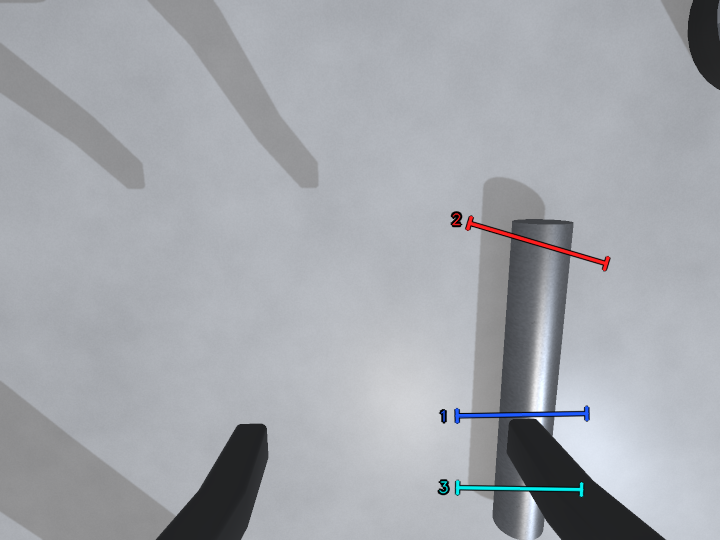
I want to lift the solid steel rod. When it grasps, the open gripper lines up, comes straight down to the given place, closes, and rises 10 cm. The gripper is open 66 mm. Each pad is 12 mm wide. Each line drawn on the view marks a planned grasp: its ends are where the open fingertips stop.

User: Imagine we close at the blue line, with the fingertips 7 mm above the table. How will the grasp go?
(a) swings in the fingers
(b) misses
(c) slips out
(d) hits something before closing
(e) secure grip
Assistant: e
